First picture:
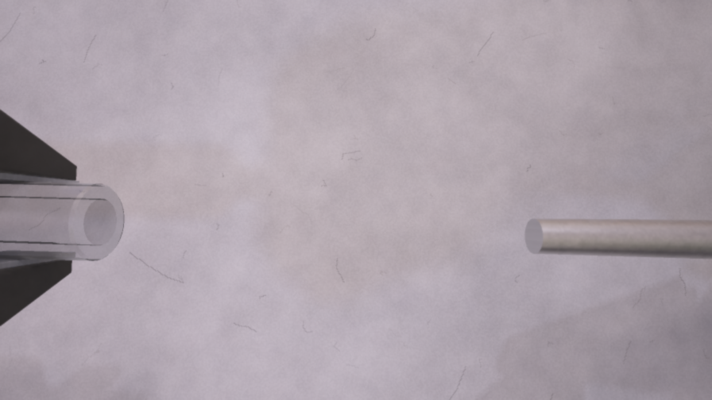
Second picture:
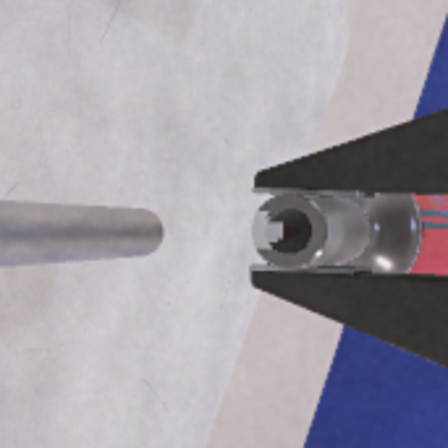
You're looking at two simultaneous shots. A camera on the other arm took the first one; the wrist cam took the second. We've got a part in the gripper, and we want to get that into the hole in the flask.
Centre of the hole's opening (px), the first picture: (101, 222)
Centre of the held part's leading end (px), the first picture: (533, 236)
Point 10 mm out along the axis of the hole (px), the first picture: (162, 223)
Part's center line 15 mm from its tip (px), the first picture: (631, 237)
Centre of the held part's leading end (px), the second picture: (140, 232)
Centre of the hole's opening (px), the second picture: (288, 231)
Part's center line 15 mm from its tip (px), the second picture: (63, 233)
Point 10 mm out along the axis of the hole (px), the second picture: (271, 231)
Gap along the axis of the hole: 66.4 mm
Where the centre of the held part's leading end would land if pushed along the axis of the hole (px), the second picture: (301, 231)
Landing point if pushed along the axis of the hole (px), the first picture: (91, 223)

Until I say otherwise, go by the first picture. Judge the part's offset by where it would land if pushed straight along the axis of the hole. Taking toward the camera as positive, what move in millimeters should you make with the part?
-2.1 mm

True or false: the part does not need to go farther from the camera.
False

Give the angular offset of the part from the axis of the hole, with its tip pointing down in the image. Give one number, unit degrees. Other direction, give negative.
+1

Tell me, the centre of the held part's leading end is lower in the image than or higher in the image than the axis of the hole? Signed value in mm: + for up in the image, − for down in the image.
-0.2

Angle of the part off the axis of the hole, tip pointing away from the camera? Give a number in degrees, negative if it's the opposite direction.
-6

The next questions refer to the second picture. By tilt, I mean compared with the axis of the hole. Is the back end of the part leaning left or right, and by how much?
Left, 6°

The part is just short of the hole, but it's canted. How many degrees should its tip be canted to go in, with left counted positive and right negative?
+6°

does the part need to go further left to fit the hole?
yes

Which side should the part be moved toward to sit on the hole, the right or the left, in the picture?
left
